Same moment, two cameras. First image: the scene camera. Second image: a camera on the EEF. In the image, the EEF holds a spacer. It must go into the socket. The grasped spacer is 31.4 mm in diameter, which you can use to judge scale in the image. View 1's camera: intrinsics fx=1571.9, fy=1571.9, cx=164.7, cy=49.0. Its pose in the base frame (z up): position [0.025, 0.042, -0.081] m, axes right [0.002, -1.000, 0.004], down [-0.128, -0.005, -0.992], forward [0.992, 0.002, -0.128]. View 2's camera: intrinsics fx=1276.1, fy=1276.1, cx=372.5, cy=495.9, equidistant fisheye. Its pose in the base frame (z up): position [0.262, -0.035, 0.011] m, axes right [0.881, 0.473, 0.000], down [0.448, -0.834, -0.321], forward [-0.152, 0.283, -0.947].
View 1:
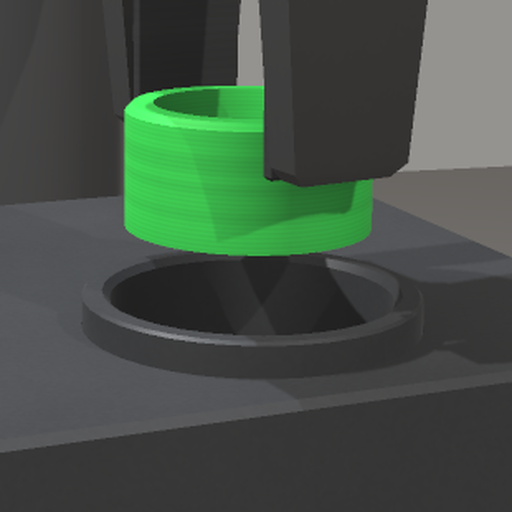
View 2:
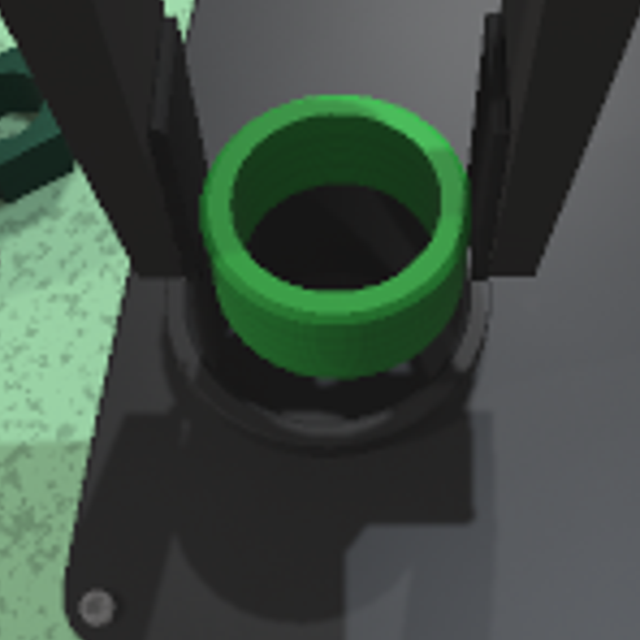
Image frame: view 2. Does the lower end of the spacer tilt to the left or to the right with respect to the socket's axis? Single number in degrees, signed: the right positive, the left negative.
0

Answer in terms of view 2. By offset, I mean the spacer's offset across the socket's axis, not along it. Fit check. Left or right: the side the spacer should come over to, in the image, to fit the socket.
Left
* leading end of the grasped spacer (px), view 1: [247, 224]
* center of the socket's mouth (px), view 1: [251, 289]
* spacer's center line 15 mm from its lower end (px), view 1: [249, 108]
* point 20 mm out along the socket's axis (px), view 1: [253, 134]
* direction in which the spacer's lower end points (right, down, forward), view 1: [-0.01, 0.99, 0.13]
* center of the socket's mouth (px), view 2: [326, 292]
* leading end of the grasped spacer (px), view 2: [339, 264]
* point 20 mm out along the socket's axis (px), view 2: [321, 212]
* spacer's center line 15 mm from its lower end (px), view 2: [335, 202]
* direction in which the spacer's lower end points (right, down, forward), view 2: [0.00, 0.32, 0.95]
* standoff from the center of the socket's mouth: 8.0 mm
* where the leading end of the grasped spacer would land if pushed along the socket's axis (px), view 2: [340, 294]
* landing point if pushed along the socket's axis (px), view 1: [246, 285]
